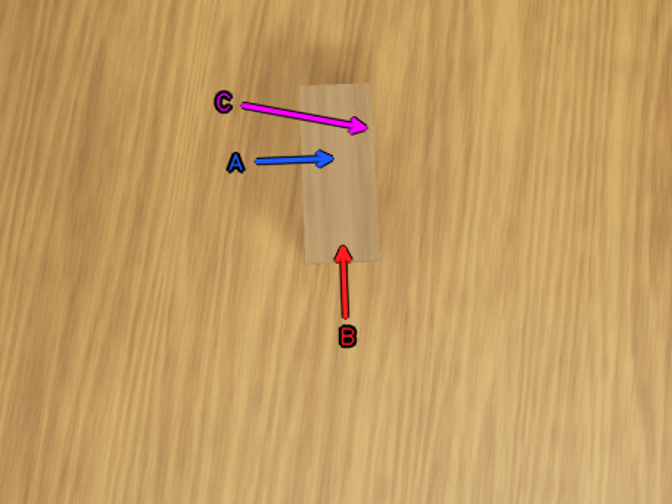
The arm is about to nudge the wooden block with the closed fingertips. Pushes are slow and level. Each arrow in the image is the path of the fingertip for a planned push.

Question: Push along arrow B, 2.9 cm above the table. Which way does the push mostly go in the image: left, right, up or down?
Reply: up

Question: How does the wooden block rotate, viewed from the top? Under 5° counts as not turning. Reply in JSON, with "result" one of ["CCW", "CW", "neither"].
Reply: {"result": "neither"}
